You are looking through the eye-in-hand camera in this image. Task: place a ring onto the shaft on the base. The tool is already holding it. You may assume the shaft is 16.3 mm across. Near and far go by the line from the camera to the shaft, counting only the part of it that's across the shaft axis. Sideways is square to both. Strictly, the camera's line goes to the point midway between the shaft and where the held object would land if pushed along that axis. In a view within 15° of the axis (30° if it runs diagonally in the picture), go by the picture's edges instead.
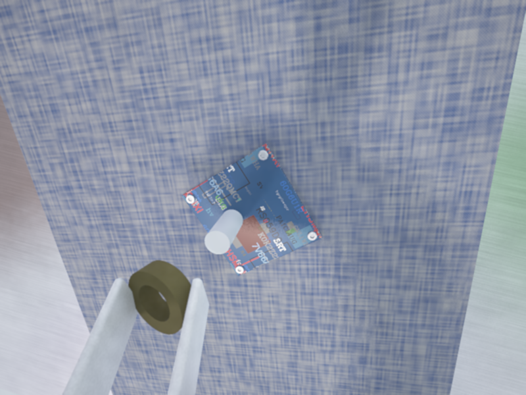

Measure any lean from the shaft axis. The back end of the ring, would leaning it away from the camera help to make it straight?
No
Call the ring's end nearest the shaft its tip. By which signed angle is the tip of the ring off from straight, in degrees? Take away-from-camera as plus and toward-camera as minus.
-10.8°
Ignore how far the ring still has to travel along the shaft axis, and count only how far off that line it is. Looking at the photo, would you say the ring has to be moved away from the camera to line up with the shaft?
Yes
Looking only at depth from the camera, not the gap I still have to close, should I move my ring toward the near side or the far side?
Toward the far side.
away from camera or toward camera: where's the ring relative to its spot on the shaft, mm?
toward camera, 3.1 mm
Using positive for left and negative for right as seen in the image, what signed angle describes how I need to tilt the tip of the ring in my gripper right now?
13.9°
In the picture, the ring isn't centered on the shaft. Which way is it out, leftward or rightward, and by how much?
Leftward, 5.5 mm
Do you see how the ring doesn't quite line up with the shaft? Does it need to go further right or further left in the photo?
It needs to go further right.
